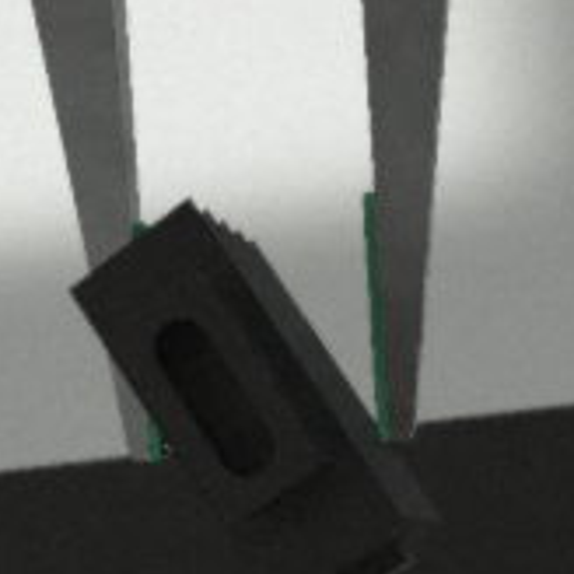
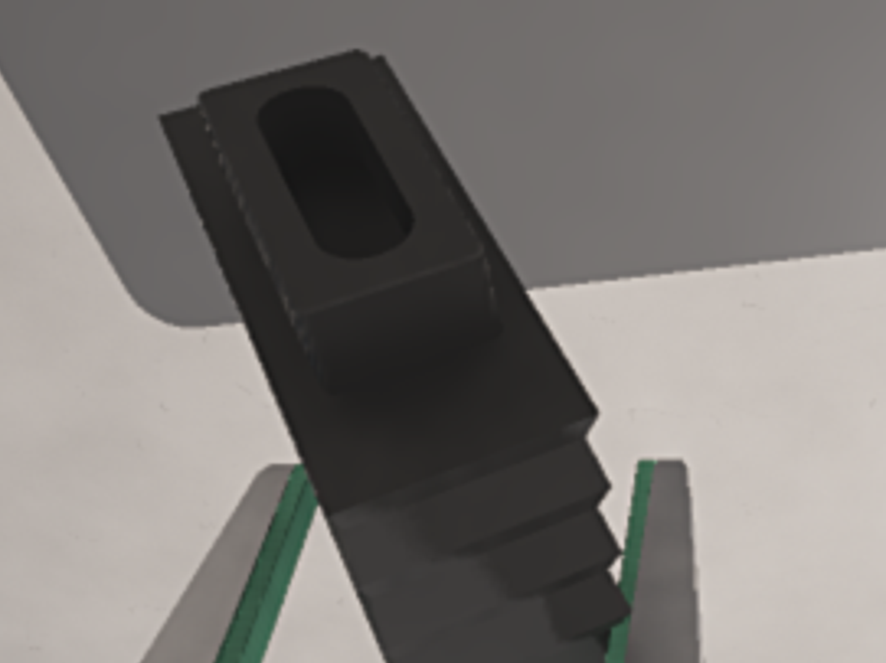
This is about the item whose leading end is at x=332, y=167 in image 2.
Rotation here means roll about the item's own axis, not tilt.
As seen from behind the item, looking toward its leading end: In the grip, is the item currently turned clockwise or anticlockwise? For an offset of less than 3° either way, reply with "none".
clockwise
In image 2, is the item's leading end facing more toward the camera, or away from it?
toward
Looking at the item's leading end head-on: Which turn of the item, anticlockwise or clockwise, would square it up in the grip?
clockwise
